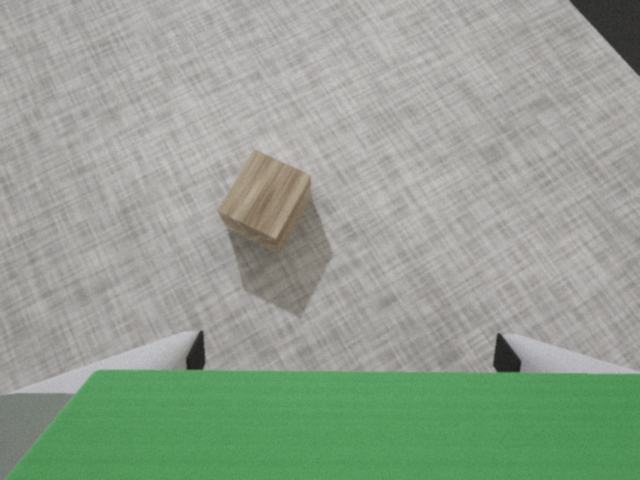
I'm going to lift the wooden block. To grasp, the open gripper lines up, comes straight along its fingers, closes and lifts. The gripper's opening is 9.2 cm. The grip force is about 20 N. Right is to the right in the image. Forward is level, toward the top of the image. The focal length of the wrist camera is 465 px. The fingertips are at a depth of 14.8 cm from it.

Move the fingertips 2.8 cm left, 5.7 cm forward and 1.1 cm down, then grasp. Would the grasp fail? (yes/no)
no

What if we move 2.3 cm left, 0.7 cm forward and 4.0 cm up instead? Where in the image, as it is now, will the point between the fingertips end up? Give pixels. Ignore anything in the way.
(263, 305)

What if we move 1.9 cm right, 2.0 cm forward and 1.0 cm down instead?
(401, 292)

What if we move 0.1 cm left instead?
(347, 347)
